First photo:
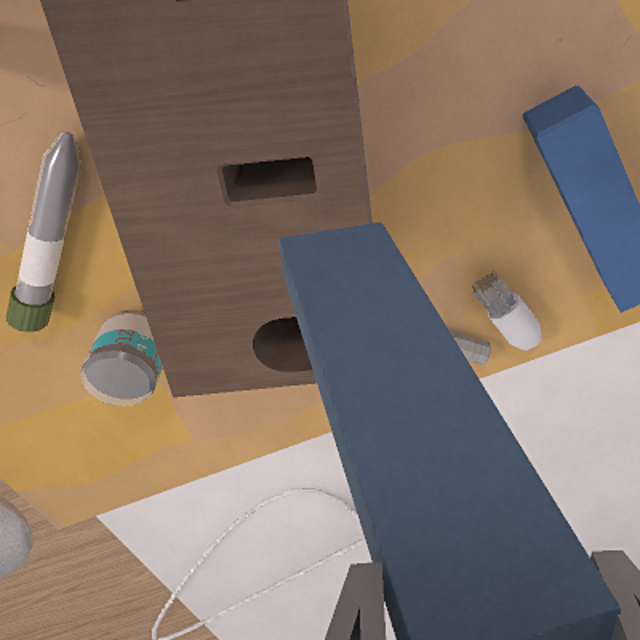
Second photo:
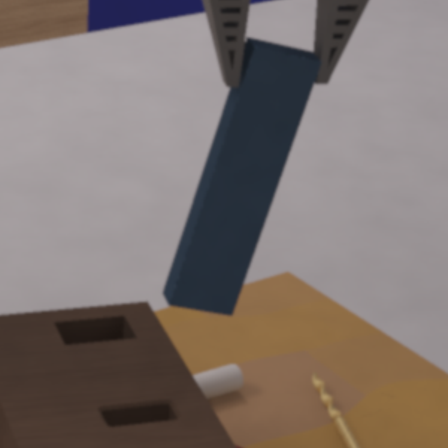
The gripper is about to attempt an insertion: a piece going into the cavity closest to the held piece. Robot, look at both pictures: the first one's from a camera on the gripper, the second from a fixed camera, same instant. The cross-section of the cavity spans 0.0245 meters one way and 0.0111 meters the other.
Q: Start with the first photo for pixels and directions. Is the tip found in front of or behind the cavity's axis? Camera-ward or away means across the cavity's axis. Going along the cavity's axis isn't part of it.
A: In front

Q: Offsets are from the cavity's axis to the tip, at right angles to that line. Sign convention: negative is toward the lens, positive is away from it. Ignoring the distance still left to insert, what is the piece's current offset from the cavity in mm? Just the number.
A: -6

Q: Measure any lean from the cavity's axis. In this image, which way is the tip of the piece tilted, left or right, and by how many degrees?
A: Left, 13 degrees

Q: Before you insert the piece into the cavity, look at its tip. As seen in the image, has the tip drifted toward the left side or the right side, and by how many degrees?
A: The left side, 13 degrees

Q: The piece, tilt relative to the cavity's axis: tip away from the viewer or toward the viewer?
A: Away

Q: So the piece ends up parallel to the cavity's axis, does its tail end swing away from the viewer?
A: Yes

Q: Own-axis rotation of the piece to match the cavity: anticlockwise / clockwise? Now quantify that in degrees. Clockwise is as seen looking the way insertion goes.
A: 4° anticlockwise

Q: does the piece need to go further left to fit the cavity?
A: yes

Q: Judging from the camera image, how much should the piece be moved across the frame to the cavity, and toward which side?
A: 17 mm toward the left
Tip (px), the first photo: (332, 248)
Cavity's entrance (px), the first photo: (269, 181)
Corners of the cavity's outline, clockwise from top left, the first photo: (220, 167), (311, 158), (317, 195), (228, 204)
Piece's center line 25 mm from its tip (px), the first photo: (362, 313)
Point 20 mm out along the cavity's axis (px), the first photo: (262, 217)
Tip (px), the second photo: (197, 304)
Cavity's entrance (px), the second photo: (139, 412)
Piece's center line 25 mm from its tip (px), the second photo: (220, 237)
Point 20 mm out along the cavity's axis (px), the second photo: (143, 361)
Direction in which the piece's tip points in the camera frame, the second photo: [-0.28, 0.86, 0.42]
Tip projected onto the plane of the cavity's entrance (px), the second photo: (188, 405)
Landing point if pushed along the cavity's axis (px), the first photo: (334, 170)
